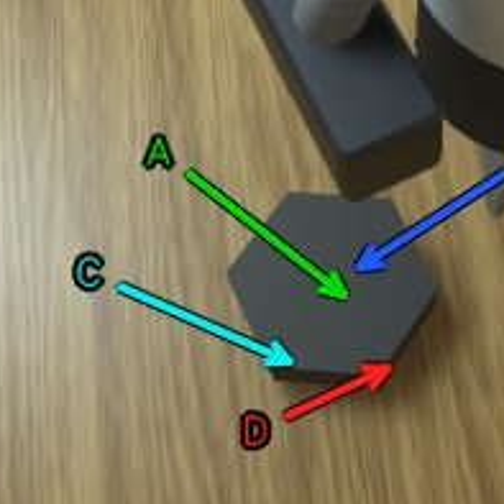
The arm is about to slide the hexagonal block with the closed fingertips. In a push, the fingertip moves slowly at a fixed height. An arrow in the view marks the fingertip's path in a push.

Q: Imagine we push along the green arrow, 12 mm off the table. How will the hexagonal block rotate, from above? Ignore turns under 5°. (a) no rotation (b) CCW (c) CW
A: a
